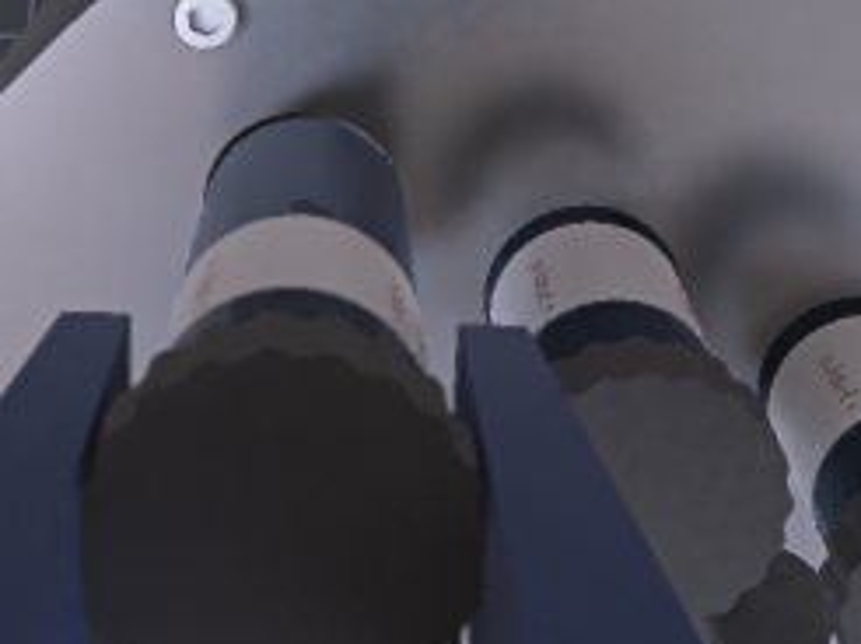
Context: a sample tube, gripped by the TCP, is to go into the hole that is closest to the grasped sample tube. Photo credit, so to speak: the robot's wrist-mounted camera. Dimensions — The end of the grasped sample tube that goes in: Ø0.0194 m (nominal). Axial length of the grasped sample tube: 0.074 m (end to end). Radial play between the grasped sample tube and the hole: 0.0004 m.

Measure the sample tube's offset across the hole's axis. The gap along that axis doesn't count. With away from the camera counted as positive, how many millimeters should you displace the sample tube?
2.4 mm
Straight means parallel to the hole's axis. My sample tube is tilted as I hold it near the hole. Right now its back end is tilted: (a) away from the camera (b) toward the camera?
b
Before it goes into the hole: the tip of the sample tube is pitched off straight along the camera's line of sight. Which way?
Away from the lens
